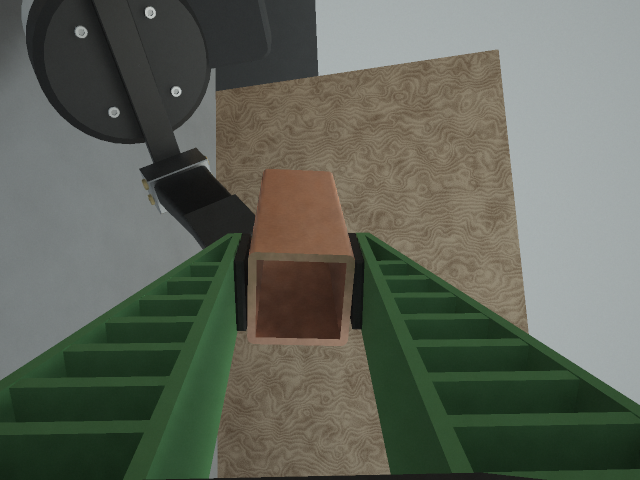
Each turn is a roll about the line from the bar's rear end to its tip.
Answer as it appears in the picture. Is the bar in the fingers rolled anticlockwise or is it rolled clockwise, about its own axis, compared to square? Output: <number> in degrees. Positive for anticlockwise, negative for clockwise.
-2.9
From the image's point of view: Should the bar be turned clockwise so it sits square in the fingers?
no
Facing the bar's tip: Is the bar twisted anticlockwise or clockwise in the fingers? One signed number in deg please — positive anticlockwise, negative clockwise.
2.9
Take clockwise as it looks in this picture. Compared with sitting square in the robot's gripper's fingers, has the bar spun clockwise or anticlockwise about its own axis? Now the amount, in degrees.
clockwise, 2.9°
